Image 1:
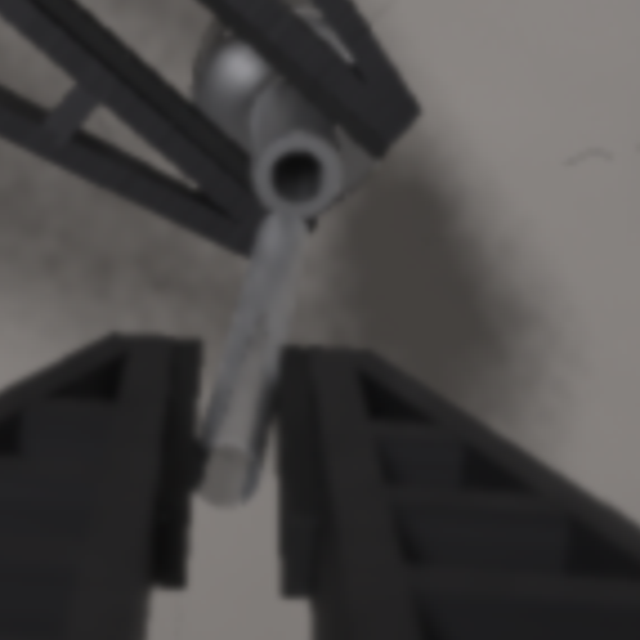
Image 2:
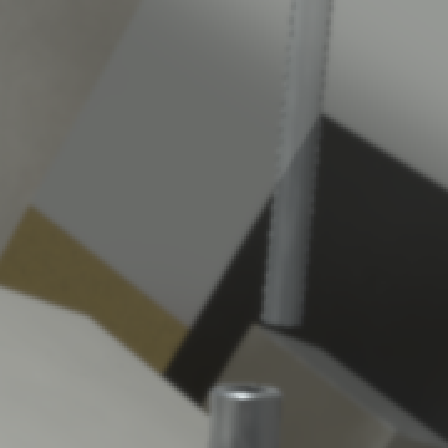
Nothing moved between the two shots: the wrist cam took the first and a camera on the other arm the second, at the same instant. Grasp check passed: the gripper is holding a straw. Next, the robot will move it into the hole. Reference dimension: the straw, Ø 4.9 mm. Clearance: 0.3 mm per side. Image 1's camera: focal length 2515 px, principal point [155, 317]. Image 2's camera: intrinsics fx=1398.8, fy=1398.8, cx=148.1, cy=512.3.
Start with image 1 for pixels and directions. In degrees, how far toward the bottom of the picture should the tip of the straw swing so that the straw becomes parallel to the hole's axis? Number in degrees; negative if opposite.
-1

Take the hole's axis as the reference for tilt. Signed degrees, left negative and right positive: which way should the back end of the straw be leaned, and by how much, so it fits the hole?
+4°

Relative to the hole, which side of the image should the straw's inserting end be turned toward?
Left

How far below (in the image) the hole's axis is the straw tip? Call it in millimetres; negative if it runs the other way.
4.1

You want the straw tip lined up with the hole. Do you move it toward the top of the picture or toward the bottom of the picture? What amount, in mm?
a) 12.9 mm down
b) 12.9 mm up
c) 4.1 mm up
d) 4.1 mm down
c

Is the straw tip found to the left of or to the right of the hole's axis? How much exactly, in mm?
1.5 mm left

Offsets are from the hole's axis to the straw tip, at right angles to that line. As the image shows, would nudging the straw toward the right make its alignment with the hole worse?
No
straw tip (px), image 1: [283, 236]
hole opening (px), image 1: [297, 176]
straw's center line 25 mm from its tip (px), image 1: [268, 297]
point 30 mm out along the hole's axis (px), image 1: [303, 245]
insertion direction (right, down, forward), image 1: [0.04, -0.26, 0.97]
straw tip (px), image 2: [281, 322]
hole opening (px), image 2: [246, 389]
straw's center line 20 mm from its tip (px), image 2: [296, 161]
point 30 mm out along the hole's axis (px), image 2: [259, 148]
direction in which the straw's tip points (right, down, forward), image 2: [-0.07, 0.95, 0.29]
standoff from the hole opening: 8.6 mm
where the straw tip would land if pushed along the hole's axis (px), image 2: [277, 388]
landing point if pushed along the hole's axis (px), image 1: [282, 216]
